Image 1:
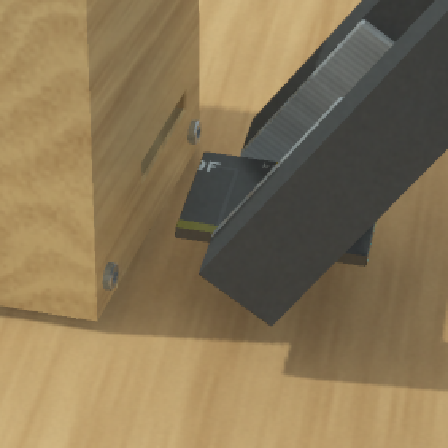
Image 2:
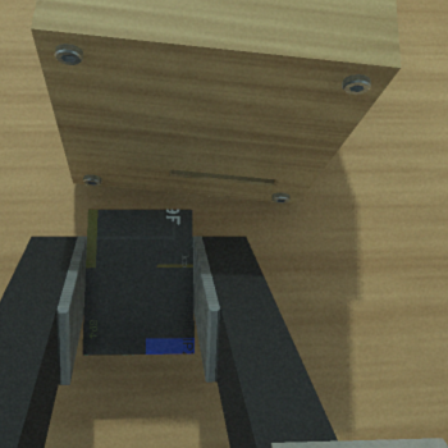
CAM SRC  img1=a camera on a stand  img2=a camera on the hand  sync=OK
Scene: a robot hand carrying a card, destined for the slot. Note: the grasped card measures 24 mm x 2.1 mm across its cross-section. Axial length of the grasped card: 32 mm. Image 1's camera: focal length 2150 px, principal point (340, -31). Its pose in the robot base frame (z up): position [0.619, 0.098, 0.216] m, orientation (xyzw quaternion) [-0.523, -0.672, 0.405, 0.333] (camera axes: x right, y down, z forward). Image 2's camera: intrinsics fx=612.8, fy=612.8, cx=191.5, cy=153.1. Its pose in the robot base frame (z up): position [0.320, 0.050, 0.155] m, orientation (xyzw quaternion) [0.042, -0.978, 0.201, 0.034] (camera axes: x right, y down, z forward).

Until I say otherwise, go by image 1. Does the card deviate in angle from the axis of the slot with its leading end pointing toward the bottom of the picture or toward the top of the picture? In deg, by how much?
0°
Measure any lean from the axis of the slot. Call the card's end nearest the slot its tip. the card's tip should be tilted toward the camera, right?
no
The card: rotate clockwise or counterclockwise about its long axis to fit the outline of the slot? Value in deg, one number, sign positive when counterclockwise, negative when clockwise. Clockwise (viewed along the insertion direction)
0
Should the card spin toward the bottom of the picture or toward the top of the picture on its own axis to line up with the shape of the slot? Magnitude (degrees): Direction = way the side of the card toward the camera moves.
0°
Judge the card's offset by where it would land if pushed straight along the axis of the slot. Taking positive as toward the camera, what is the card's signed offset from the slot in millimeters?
+16.8 mm
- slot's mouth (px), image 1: (164, 135)
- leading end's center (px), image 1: (189, 193)
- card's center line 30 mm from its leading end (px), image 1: (364, 219)
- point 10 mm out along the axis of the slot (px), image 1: (218, 142)
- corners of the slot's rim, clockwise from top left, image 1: (185, 92), (185, 108), (142, 180), (142, 163)
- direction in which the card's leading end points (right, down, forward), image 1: [-0.99, -0.14, 0.09]
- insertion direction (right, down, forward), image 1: [-0.97, -0.12, 0.20]
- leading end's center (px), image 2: (140, 210)
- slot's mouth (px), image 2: (223, 178)
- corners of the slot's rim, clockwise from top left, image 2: (171, 170), (276, 180), (273, 185), (171, 175)
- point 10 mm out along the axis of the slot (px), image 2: (221, 217)
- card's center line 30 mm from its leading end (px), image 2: (139, 345)
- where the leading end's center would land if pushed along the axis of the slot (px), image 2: (145, 168)
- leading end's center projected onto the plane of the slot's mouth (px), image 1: (130, 184)
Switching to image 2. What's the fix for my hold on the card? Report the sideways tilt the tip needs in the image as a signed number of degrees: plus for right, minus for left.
5°
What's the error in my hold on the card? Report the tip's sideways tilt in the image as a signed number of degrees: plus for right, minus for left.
-5°
